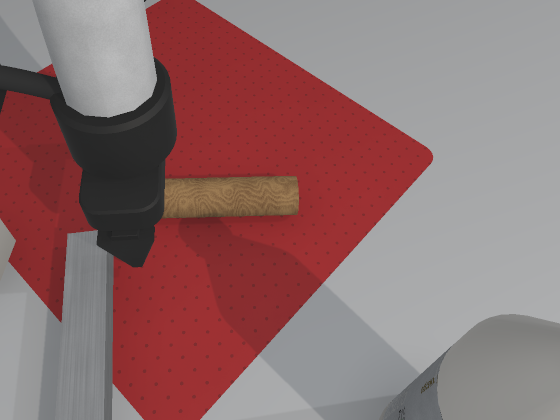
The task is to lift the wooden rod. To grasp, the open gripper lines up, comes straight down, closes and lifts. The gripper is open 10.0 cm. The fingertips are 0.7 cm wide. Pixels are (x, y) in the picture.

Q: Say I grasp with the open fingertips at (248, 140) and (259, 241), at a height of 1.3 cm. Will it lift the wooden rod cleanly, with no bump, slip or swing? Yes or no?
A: Yes
